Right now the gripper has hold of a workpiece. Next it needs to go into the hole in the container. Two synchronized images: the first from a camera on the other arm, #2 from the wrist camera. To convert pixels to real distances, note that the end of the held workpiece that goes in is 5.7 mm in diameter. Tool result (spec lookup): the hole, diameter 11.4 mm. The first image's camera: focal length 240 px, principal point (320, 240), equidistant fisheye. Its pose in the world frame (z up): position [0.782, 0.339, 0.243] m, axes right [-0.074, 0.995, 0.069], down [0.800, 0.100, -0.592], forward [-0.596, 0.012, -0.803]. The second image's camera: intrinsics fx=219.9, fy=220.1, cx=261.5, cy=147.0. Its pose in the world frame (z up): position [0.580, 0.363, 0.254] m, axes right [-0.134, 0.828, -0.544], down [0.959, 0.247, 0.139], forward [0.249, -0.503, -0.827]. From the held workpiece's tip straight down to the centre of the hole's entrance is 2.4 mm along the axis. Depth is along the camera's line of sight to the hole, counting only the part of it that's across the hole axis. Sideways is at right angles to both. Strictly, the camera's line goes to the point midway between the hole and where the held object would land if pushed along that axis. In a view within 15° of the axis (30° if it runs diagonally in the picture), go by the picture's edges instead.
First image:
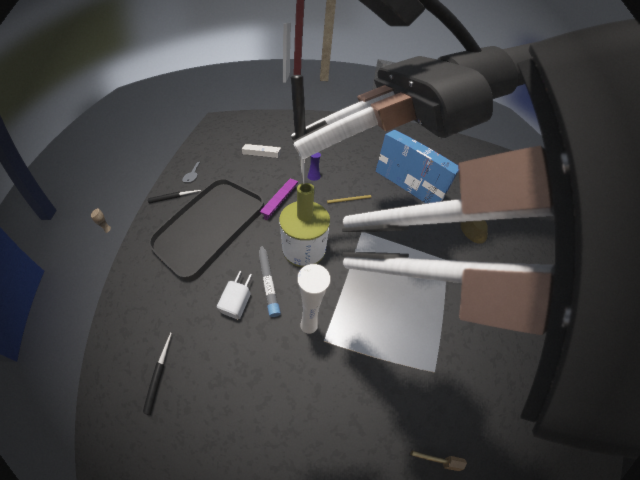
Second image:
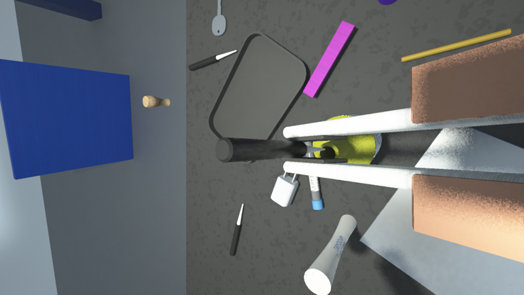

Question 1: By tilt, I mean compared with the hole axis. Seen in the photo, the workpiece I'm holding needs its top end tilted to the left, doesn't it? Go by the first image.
No
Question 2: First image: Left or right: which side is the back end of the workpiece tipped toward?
Left
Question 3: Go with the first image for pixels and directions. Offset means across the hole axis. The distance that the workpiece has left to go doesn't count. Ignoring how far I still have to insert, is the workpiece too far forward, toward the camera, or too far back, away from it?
It's too far back.
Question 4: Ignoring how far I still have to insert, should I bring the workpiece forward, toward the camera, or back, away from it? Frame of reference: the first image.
I should bring it forward.
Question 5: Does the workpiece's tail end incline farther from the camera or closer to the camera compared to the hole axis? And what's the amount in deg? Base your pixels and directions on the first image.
Farther, 7.5°
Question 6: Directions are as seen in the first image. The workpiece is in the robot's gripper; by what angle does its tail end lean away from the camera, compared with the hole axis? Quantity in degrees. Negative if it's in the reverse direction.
7.5
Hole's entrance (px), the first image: (305, 188)
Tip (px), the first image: (304, 183)
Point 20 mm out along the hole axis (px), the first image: (306, 170)
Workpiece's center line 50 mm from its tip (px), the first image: (300, 132)
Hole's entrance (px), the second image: (327, 153)
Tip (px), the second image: (324, 149)
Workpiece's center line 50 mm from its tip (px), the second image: (289, 149)
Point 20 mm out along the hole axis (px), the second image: (318, 159)
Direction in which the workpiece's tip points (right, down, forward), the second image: [0.60, 0.00, 0.80]
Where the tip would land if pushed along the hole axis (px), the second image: (325, 148)
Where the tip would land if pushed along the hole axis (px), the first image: (303, 185)
